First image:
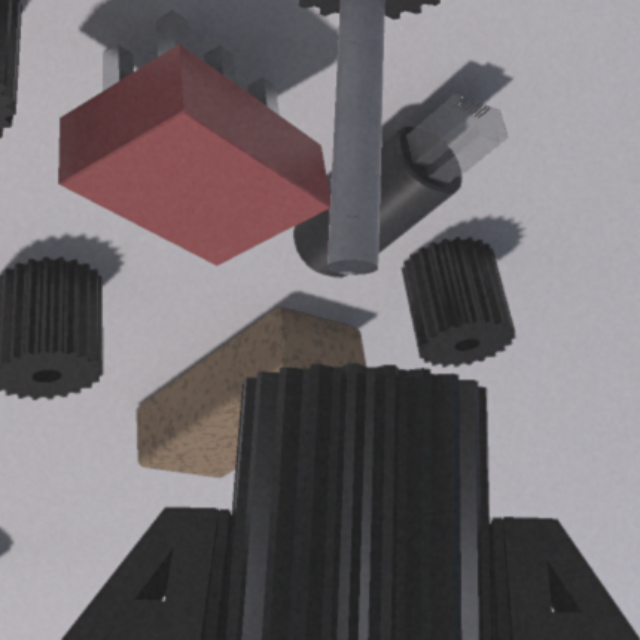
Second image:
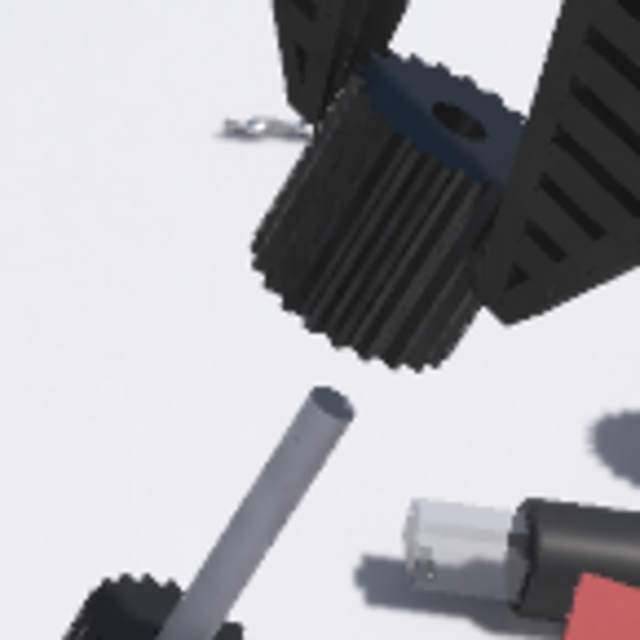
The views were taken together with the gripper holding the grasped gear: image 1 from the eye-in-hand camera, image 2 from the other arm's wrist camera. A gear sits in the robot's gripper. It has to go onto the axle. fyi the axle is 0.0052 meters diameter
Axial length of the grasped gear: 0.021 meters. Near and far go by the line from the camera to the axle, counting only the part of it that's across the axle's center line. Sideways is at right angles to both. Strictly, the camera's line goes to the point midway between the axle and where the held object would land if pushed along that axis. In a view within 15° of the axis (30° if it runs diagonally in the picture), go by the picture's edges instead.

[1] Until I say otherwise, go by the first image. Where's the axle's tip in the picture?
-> (352, 267)

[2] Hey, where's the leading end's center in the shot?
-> (364, 389)

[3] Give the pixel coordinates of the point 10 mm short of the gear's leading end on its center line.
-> (361, 506)

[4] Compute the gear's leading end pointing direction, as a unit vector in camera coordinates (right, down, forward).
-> [0.03, -0.89, 0.46]

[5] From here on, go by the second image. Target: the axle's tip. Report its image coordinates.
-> (333, 402)

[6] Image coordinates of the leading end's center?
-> (350, 295)

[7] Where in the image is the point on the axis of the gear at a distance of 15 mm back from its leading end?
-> (425, 175)

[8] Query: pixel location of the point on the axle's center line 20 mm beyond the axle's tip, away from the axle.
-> (430, 250)

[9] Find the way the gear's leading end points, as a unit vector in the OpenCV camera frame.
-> [-0.41, 0.76, 0.50]

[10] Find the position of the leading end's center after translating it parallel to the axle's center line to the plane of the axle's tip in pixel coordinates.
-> (288, 396)

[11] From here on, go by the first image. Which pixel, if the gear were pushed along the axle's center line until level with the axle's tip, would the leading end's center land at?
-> (369, 251)

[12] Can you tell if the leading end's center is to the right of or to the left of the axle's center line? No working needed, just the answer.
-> right

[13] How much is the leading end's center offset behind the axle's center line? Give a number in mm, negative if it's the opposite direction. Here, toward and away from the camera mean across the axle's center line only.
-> -5.4

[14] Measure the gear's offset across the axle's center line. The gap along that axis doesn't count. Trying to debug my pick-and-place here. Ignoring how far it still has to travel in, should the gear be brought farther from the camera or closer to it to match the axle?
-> Farther
